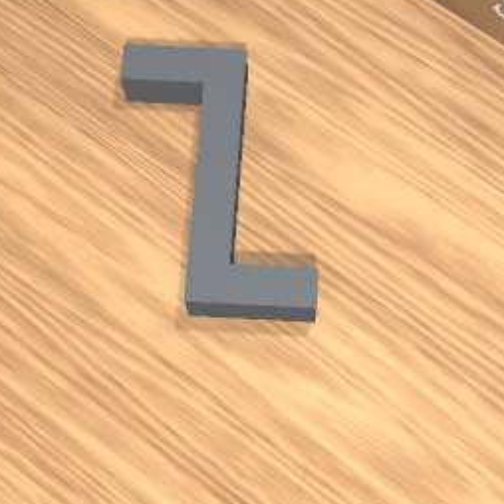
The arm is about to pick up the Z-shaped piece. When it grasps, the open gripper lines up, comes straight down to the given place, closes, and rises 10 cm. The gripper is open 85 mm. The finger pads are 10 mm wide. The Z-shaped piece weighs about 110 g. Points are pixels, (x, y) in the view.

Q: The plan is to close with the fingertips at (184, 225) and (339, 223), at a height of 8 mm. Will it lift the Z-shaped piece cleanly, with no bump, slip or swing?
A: Yes.
